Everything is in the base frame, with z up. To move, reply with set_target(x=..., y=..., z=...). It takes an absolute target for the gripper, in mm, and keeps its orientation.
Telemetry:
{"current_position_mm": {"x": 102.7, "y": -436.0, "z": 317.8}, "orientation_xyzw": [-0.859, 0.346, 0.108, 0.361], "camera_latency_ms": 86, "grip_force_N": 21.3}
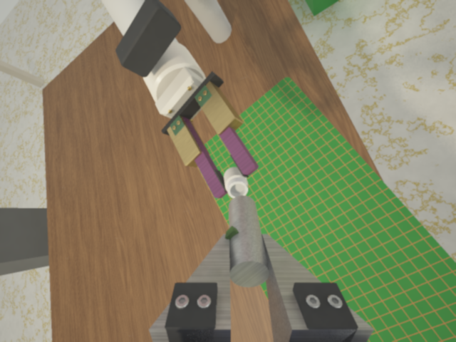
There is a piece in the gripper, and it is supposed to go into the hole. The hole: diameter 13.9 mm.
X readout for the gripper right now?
102.7 mm
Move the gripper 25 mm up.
set_target(x=102.7, y=-436.0, z=342.8)
